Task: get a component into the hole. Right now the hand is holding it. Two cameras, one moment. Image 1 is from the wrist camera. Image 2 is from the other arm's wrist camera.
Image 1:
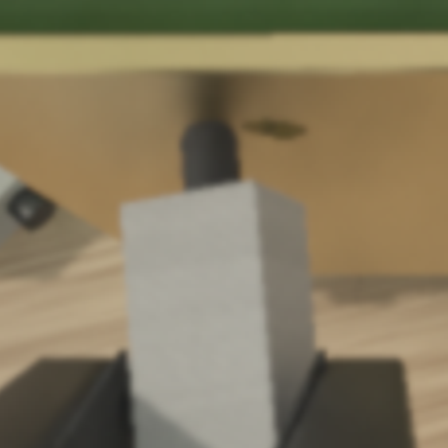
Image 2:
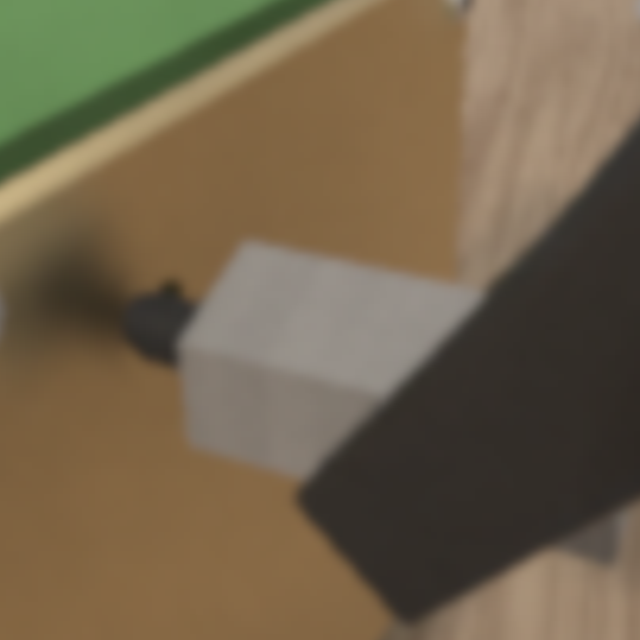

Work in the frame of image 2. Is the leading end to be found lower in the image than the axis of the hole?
Yes

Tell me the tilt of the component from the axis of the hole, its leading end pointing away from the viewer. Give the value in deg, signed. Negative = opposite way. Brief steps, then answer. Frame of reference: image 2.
If it were straight, the component would be seen about 61° from end-on
It's seen about 67° from end-on
Its rear end leans 67 - 61 = 6° away from the viewer, so its leading end points toward the viewer
Answer: -6

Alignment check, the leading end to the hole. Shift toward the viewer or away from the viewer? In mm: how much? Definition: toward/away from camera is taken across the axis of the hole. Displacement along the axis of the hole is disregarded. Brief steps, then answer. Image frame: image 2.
Image 2: leading end at (133, 320), hole at (166, 311)
Image 1: leading end at (208, 127), hole at (274, 128)
Let g be the gap along the axis, d the offset away from image 2's camera, and s the offset downward in image 2
s ≈ 1.4 mm
In image 2 it looks -2.3 mm out along the axis: 0.88 g + 0.47 d = -2.3
In image 1 it looks -5.8 mm across the axis (right is positive): 0.96 d - 0.29 s = -5.8
Solving: g = 0.4 mm, d = -5.6 mm
Answer: 5.6 mm away

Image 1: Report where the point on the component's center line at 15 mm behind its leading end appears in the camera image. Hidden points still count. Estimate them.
(220, 288)

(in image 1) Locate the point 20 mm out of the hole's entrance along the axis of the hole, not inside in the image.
(265, 344)

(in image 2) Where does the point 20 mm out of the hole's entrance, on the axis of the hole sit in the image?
(393, 383)

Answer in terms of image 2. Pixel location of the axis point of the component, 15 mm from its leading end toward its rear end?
(314, 364)

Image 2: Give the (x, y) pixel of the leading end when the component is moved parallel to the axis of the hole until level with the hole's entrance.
(129, 318)

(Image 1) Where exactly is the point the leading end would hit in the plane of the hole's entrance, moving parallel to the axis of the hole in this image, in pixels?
(208, 123)
